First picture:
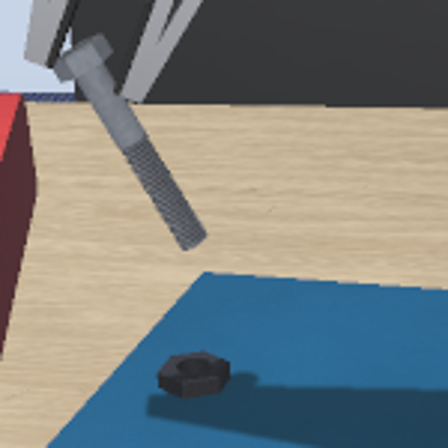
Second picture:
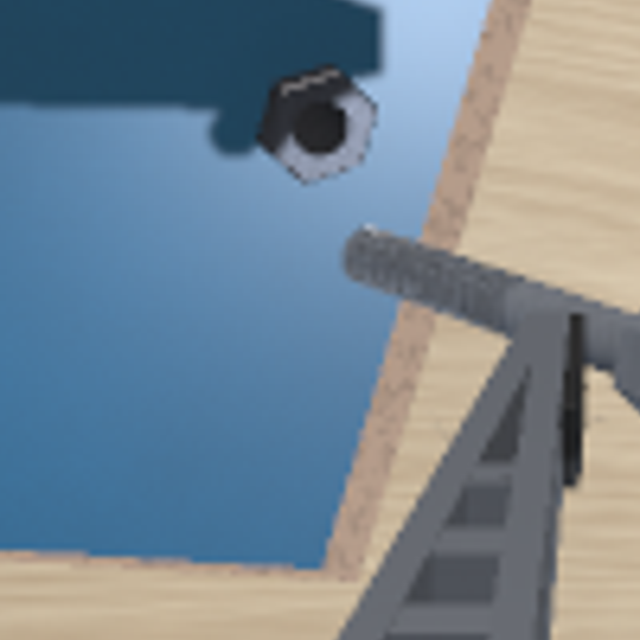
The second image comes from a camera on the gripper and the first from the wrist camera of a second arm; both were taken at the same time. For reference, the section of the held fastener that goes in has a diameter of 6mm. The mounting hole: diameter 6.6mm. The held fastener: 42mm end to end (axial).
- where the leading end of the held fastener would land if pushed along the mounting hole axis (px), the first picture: (200, 351)
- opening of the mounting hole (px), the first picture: (193, 365)
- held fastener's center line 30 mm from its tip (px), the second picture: (581, 330)
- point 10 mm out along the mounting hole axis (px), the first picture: (191, 315)
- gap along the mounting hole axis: 22.1 mm
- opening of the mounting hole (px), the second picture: (321, 128)
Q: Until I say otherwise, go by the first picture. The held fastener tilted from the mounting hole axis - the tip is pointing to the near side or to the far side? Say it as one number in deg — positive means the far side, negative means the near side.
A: 1
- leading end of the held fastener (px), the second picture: (361, 253)
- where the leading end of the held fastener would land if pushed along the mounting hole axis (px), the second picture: (313, 182)
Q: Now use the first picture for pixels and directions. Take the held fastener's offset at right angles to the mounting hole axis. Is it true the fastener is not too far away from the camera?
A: No
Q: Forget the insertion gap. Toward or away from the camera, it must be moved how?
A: Toward the camera
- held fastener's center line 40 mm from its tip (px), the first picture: (81, 58)
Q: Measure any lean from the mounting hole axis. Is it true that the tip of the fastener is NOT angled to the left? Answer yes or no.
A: yes
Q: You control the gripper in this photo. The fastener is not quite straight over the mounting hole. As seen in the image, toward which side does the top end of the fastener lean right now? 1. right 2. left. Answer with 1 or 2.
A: 2
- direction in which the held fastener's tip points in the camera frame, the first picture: [0.49, 0.83, 0.28]
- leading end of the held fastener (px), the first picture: (194, 242)
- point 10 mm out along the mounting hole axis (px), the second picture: (342, 156)
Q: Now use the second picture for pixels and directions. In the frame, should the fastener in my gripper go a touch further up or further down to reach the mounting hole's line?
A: up
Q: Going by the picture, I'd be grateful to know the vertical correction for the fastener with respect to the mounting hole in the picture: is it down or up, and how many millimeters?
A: Up, 6.3 mm
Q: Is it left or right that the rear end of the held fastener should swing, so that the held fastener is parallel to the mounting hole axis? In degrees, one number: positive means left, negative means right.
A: 27
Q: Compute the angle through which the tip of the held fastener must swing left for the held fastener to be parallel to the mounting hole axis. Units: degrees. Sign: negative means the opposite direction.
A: -27
